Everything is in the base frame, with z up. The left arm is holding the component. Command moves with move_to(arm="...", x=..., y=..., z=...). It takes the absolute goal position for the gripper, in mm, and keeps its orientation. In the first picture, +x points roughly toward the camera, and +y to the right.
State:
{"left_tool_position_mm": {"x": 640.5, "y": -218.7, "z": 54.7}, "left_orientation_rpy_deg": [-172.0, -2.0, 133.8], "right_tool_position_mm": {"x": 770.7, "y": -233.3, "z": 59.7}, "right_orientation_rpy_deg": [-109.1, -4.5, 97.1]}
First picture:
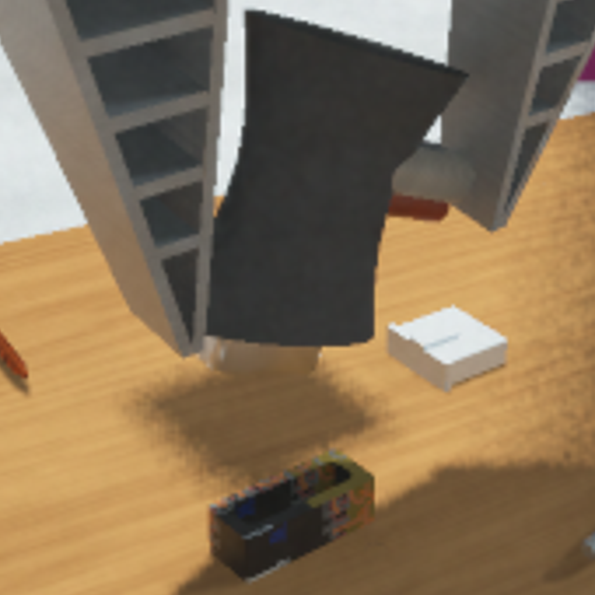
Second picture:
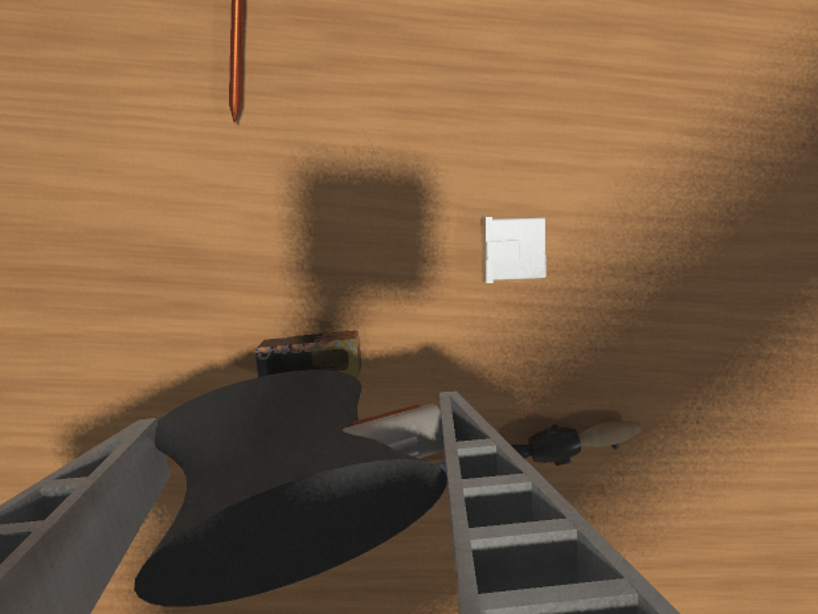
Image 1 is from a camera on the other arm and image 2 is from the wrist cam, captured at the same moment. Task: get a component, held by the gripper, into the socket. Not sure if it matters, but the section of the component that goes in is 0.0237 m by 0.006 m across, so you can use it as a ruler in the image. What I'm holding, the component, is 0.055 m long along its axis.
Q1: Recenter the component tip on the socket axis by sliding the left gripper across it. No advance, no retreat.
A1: move_to(arm="left", x=636.6, y=-213.1, z=54.7)
